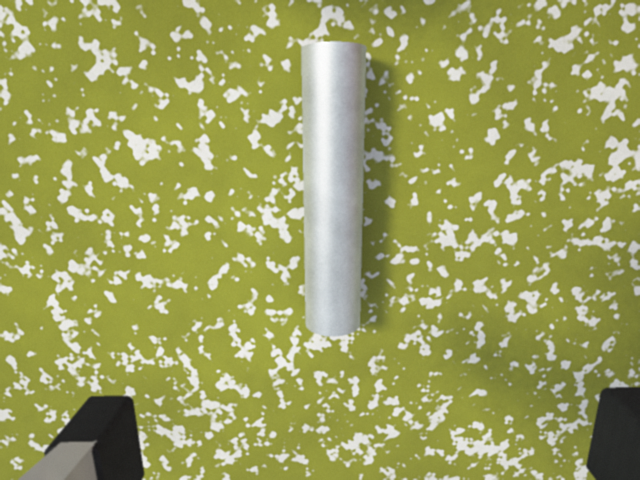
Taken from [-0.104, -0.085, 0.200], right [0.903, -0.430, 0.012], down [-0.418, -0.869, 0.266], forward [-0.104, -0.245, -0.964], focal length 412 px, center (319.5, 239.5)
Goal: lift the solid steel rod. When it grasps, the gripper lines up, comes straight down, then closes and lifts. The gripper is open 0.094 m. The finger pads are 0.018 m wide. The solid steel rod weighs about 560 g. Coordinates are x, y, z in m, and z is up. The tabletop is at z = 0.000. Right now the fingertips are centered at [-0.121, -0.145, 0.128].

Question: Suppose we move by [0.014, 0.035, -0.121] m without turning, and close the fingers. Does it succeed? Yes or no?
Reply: Yes
